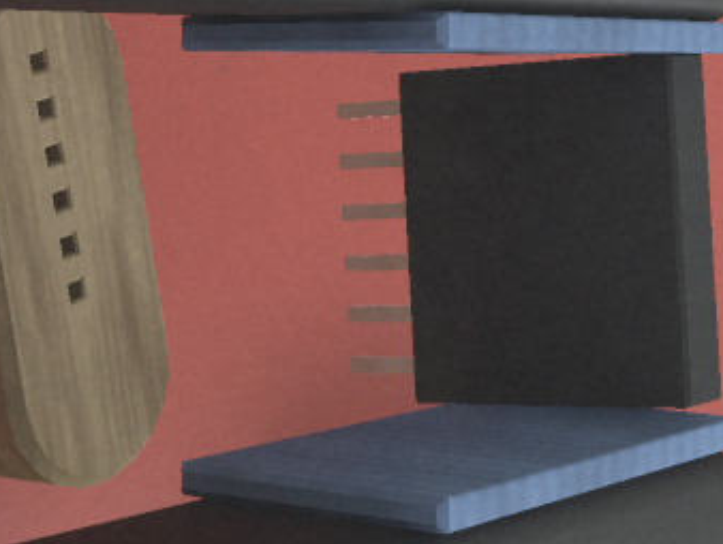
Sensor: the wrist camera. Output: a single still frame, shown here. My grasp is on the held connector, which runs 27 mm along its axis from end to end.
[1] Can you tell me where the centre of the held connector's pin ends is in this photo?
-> (348, 237)
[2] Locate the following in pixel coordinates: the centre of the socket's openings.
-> (58, 177)
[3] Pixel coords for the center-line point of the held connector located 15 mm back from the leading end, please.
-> (529, 232)
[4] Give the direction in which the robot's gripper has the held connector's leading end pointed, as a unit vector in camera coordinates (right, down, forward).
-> [-0.84, 0.07, 0.54]
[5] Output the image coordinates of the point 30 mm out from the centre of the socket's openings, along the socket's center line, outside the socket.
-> (377, 189)
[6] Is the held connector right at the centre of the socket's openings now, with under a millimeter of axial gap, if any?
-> no
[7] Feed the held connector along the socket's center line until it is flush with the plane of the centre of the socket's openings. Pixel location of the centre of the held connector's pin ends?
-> (96, 223)
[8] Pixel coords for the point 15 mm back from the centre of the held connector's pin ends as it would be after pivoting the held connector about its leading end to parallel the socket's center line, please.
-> (527, 247)
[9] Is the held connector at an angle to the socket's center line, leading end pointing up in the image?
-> no
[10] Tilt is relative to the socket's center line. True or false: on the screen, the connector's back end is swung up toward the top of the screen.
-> True
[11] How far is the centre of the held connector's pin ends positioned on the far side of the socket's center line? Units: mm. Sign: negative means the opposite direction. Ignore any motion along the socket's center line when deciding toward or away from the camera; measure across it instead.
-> 4.2
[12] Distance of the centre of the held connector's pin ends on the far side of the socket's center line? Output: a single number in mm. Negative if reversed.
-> 4.2
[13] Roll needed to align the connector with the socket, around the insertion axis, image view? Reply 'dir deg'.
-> ccw 12.5
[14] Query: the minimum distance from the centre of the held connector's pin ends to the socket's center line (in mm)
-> 5.3
